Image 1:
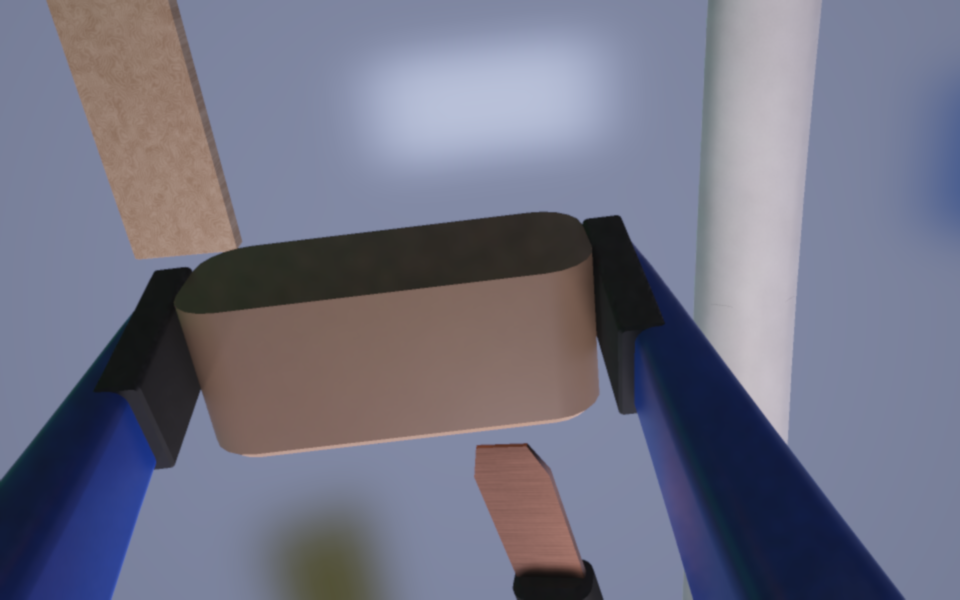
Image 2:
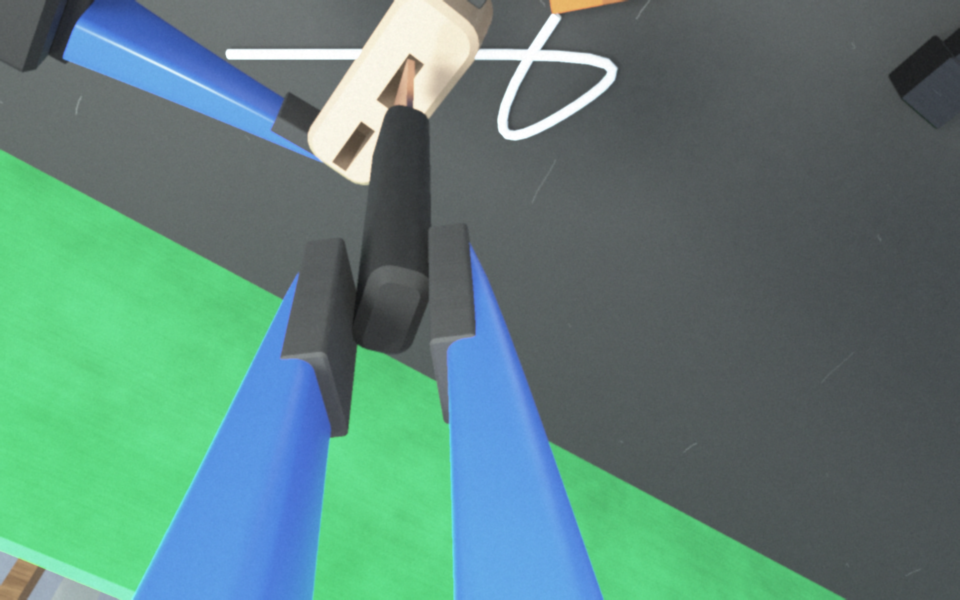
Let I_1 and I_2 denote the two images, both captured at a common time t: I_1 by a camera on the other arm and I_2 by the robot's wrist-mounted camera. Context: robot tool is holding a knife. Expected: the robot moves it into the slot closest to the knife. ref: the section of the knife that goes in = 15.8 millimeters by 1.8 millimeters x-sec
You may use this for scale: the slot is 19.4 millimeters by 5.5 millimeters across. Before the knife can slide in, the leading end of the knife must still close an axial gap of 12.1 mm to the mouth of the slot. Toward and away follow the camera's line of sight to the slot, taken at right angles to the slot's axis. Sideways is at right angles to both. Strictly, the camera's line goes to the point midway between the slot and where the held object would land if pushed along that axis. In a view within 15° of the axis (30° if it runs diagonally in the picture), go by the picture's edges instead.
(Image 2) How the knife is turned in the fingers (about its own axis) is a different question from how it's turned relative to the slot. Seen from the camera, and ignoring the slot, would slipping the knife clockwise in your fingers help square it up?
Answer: No
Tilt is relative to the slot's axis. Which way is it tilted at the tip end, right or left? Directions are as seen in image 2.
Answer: left
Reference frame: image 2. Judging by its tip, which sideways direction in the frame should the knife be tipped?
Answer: Right
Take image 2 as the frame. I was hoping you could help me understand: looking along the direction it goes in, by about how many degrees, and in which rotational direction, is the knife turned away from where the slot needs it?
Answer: 17° counterclockwise
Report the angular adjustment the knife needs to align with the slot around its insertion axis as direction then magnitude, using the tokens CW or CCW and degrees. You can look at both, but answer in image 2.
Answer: CW 17
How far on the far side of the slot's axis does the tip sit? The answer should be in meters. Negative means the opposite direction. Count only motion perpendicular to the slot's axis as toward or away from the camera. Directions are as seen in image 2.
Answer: -0.009
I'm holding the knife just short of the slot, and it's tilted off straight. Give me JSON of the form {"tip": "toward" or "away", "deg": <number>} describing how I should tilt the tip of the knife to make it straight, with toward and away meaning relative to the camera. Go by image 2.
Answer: {"tip": "toward", "deg": 10}
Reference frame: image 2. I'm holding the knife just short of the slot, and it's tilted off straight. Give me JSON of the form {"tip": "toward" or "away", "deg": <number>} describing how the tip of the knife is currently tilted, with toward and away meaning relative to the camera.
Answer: {"tip": "away", "deg": 10}
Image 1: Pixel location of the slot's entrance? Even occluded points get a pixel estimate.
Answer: (449, 397)
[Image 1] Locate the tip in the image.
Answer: (501, 445)
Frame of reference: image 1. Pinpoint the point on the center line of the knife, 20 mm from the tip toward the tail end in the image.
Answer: (526, 511)
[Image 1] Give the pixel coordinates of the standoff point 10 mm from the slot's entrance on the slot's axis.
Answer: (455, 440)
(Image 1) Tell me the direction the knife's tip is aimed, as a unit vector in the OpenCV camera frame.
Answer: [-0.28, -0.78, -0.56]
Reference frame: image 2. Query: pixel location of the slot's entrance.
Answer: (399, 82)
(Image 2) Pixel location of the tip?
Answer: (403, 76)
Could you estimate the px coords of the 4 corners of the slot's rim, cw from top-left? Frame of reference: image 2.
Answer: (409, 52), (424, 64), (390, 110), (375, 100)
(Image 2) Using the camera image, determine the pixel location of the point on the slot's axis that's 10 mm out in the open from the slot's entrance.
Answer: (391, 96)
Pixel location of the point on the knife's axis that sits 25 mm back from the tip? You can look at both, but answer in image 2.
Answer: (401, 111)
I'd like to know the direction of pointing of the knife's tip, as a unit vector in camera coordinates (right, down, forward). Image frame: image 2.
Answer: [-0.06, -0.58, 0.81]
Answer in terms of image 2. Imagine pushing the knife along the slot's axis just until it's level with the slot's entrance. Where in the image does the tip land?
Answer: (413, 59)
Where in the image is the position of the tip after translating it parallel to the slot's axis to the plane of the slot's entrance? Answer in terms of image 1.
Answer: (494, 393)
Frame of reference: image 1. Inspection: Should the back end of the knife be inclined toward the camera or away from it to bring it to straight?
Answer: The back end should be inclined 8° toward the camera.
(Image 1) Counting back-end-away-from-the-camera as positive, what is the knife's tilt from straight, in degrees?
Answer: 8 degrees
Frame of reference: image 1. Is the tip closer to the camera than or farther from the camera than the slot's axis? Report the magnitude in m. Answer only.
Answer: 0.001 m closer
